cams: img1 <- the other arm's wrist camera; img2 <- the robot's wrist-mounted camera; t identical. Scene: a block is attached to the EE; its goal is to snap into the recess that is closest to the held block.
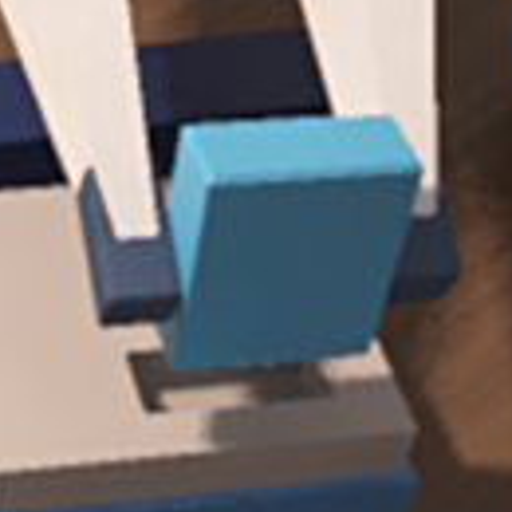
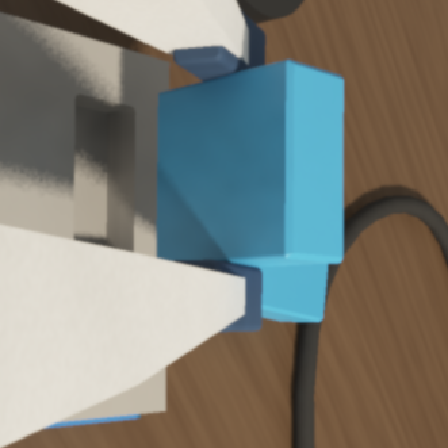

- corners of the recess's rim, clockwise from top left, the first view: (123, 351), (309, 334), (336, 396), (145, 415)
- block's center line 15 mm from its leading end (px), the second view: (248, 173)

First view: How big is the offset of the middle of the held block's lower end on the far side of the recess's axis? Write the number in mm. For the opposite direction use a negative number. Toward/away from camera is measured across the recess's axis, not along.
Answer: -5.6
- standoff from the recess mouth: 12.1 mm
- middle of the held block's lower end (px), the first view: (257, 338)

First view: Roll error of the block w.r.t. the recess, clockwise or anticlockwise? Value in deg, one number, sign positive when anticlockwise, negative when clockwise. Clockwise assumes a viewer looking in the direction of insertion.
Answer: 0
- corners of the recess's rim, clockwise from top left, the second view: (75, 93), (135, 107), (133, 271), (73, 268)
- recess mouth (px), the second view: (105, 185)
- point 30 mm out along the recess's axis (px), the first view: (273, 198)
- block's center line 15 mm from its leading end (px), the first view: (280, 243)
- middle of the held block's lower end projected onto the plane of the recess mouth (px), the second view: (133, 189)

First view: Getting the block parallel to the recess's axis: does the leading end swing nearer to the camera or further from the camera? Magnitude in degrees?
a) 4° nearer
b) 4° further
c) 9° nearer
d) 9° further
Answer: b

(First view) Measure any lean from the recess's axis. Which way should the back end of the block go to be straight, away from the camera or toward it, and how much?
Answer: Toward the camera, 4 degrees.
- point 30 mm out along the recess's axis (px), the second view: (240, 168)
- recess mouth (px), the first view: (228, 374)
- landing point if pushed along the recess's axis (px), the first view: (240, 404)
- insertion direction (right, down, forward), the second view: [-0.76, 0.01, 0.65]
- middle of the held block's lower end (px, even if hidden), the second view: (183, 183)
